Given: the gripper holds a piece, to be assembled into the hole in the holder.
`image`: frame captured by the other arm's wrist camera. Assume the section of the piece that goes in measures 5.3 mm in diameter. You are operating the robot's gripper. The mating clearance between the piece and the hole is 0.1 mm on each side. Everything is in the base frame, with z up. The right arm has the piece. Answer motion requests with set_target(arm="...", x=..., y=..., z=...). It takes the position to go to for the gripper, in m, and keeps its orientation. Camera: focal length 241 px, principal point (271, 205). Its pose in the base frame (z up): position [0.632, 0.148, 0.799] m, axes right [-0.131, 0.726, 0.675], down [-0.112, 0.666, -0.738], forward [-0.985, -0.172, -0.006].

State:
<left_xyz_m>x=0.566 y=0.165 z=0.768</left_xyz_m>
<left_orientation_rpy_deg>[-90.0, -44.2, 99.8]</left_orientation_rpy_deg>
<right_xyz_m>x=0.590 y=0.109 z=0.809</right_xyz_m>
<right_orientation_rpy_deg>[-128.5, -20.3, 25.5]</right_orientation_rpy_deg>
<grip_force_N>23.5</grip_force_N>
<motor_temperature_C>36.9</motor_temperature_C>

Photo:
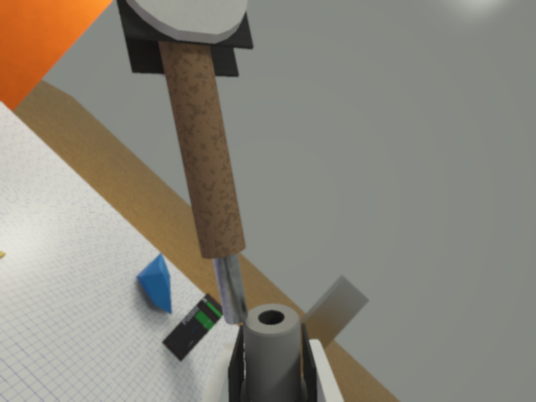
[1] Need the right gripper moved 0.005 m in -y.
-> set_target(arm="right", x=0.590, y=0.104, z=0.809)
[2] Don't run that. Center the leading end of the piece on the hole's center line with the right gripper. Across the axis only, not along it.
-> set_target(arm="right", x=0.588, y=0.114, z=0.814)
